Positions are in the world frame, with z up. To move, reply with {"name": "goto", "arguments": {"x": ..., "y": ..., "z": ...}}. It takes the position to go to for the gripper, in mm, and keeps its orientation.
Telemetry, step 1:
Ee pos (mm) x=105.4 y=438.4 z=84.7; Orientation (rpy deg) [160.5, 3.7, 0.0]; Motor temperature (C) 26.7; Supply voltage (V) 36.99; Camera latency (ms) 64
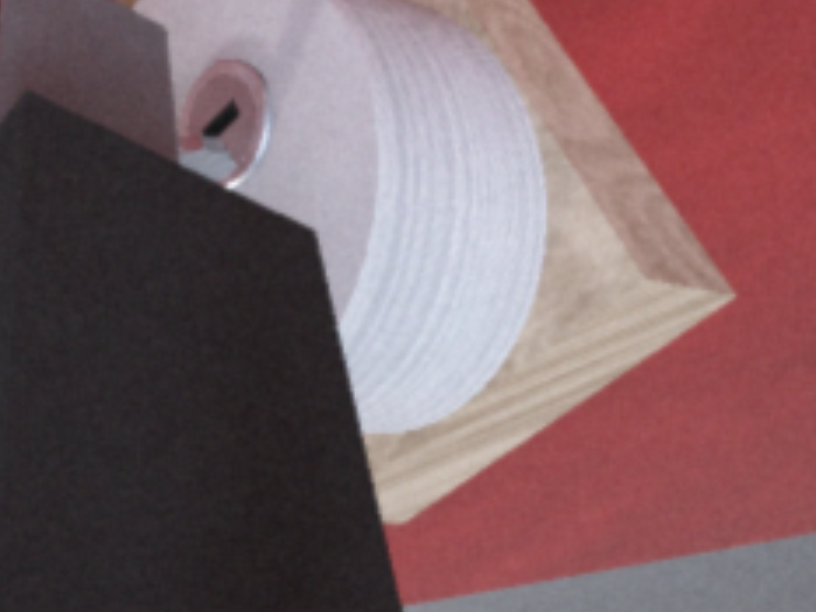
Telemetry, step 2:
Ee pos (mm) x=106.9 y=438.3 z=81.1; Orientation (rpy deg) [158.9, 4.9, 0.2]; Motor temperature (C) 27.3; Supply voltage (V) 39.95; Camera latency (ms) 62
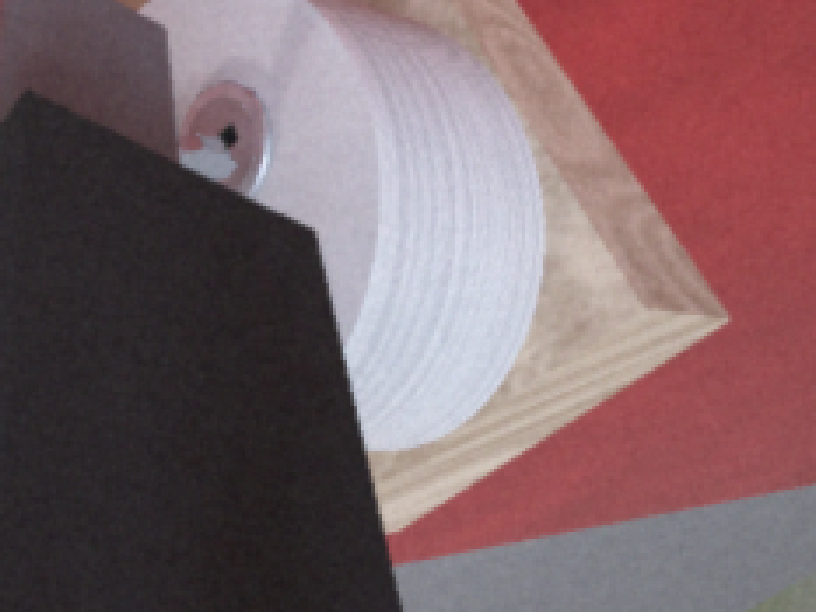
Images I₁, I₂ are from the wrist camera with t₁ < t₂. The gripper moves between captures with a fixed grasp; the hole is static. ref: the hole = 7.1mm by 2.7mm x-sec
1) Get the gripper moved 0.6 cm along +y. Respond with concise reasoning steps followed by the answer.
Now at x=106.9 y=438.3 z=81.1
Move by x=0.0 y=6.0 z=0.0
x: 106.9 + 0.0 = 106.9
y: 438.3 + 6.0 = 444.3
z: 81.1 + 0.0 = 81.1
=> {"name": "goto", "arguments": {"x": 106.9, "y": 444.3, "z": 81.1}}
